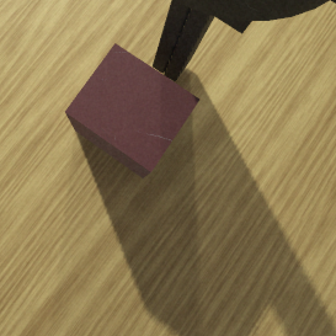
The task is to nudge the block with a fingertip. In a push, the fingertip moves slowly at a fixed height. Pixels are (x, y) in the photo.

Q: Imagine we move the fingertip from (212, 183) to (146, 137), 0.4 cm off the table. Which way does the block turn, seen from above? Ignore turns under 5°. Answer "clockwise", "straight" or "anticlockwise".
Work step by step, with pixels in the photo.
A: In the photo, it goes mostly left.
The center of mass is at (130, 116). Projected to the push's height, it's at (128, 124).
The push's line passes through the center of mass.
Pushing left, through the center of mass, slides it with almost no turn.
Answer: straight
